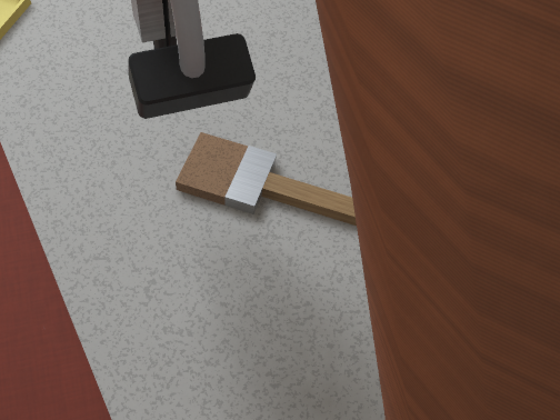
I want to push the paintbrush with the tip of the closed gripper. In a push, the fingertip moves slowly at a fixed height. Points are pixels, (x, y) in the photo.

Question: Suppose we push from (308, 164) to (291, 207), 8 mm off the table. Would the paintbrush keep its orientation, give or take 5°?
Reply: No.
